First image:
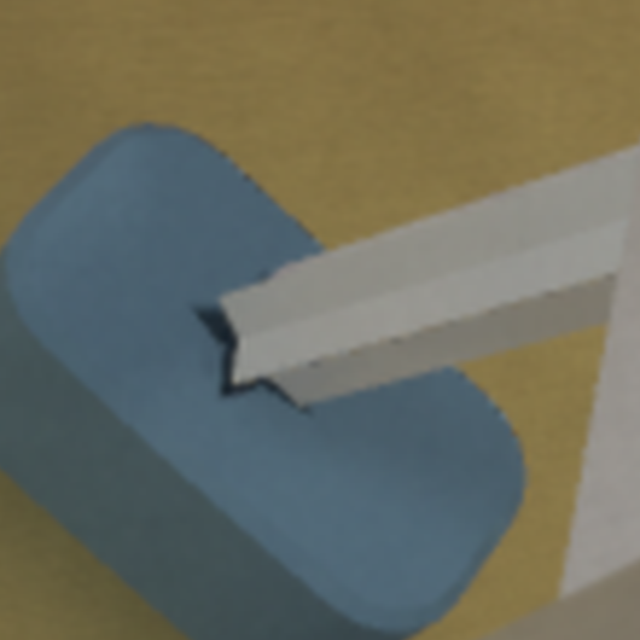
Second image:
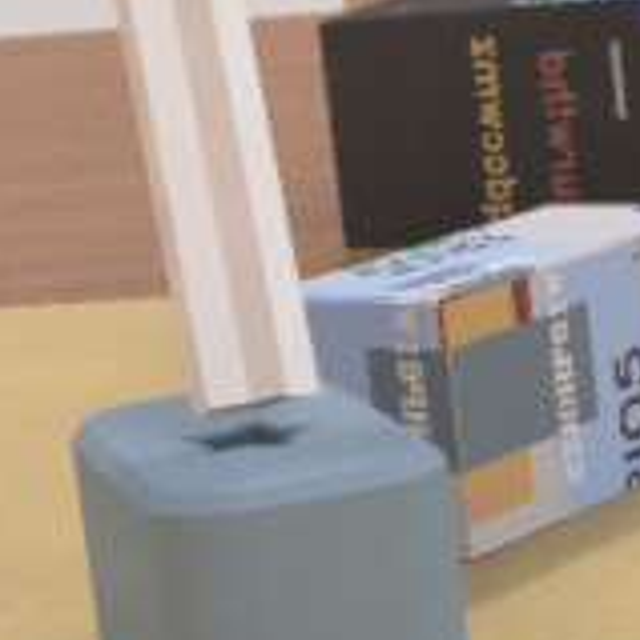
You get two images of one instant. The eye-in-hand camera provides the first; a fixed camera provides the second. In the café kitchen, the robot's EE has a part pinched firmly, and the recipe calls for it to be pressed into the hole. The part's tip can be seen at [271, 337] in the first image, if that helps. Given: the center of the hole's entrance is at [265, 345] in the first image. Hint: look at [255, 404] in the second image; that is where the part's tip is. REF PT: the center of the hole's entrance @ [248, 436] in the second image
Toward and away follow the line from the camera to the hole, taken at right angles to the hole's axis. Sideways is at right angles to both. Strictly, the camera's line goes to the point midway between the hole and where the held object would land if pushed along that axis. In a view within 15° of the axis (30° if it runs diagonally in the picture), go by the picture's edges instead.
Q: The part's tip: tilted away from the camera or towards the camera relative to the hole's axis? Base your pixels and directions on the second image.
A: towards
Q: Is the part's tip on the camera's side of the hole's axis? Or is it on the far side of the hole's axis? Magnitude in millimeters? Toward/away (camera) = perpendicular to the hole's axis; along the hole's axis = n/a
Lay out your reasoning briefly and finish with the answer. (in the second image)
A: The second image: tip at [255, 404], hole at [248, 436]
The first image: tip at [271, 337], hole at [265, 345]
Let g be the gap along the axis, d the offset away from the second image's camera, and s the offset to the right in the second image
s ≈ 1.0 mm
In the second image it looks 2.8 mm out along the axis: 0.98 g + 0.21 d = 2.8
In the first image it looks -0.1 mm across the axis (down is positive): 0.99 d - 0.15 s = -0.1
Solving: g = 2.8 mm, d = 0.1 mm
So: far side, 0.1 mm
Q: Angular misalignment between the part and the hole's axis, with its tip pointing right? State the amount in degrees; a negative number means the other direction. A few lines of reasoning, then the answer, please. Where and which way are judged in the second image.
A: Tip at [255, 404]
30 mm back along its center line: [193, 85]
If it were straight, that would be at [212, 77]
The difference has a component of 20.7 px left
At about 11.2 px/mm, that's 20.7 / 11.2 = 1.8 mm
Its tail end leans asin(1.8 / 30) = 3° that way, so its tip points right
So: 3
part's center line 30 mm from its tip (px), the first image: [516, 262]
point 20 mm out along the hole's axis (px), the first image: [369, 243]
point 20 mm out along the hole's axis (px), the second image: [220, 220]
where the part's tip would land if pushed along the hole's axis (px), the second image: [259, 434]
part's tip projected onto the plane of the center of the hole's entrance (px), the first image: [258, 351]
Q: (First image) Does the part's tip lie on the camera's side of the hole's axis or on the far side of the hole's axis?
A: camera's side
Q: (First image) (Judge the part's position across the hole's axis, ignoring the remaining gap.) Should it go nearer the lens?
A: No
